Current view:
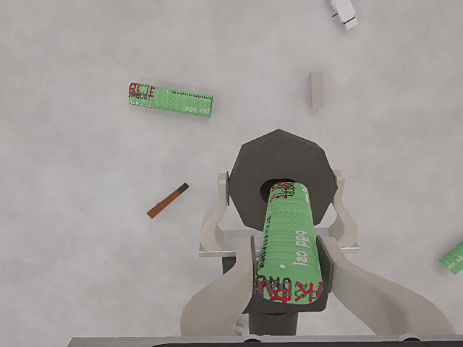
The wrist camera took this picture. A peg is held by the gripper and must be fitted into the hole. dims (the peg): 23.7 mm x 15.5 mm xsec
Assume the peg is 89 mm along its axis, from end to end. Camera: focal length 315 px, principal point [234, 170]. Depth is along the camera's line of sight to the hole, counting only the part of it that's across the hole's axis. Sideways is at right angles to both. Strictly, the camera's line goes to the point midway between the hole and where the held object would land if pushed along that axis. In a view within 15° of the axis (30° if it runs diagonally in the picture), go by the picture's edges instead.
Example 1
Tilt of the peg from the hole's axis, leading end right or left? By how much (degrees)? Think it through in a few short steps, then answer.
Leading end at [289, 194]
50 mm back along its center line: [288, 232]
If it were straight, that would be at [306, 233]
The difference has a component of 16.2 px left
At about 2.15 px/mm, that's 16.2 / 2.15 = 7.5 mm
Its back end leans asin(7.5 / 50) = 9° that way, so its leading end points right
So: right, 9 deg
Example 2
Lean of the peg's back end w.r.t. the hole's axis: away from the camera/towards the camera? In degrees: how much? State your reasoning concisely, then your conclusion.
Leading end at [289, 194]
50 mm back along its center line: [288, 232]
If it were straight, that would be at [306, 233]
The difference has a component of 6.8 px towards the camera
At about 1.9 px/mm, that's 6.8 / 1.9 = 3.6 mm
Its back end leans asin(3.6 / 50) = 4° that way, so its leading end points away from the camera
So: towards, 4 deg
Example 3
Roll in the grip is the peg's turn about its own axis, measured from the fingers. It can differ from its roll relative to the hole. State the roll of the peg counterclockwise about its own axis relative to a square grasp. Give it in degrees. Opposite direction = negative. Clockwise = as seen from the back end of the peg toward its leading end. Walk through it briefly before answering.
Across its leading end, its midline runs from [270, 193] to [308, 195]
Square in the fingers, that would run from [270, 193] to [308, 195]
So it's rolled about 0°
So: 0
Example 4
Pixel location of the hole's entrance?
[279, 191]
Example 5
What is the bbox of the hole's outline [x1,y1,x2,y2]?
[260, 178, 299, 204]
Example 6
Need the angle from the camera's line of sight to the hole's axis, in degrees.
22 deg
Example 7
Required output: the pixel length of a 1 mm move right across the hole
1.6
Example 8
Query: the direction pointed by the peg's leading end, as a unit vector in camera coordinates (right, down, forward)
[0.17, -0.29, 0.94]
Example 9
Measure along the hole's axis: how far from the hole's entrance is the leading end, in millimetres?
5.5 mm
